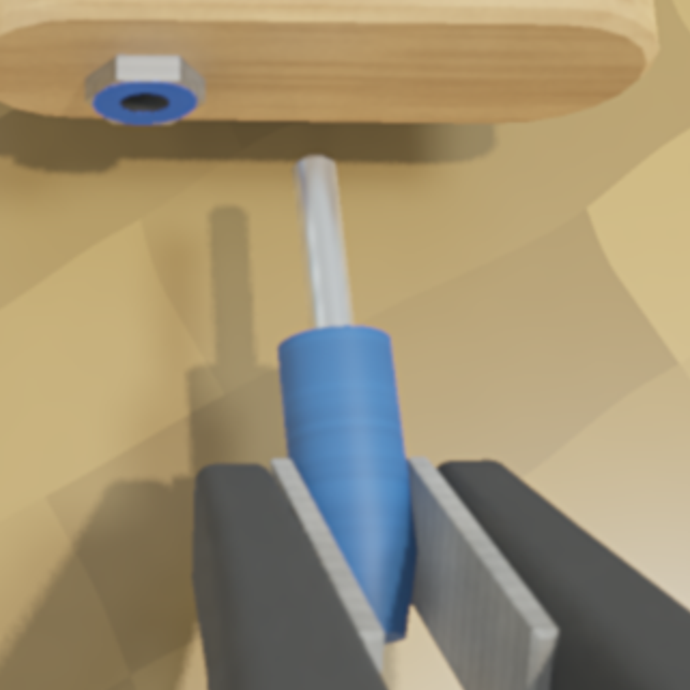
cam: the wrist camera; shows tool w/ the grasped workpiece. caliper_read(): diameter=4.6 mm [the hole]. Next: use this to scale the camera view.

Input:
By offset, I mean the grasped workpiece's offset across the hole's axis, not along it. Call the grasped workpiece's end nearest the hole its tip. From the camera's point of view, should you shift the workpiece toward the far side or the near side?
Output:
The near side
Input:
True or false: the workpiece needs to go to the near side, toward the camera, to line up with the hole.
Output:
True
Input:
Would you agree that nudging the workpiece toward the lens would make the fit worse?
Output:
No
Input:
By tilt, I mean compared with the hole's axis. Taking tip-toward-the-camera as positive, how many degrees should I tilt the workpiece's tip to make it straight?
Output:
4 degrees
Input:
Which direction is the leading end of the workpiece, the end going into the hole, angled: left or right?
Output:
left
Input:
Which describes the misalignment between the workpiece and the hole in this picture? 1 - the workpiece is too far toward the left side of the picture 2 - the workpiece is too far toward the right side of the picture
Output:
2
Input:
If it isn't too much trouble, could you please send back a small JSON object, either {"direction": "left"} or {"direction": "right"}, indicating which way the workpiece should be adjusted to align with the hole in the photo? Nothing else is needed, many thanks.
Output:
{"direction": "left"}
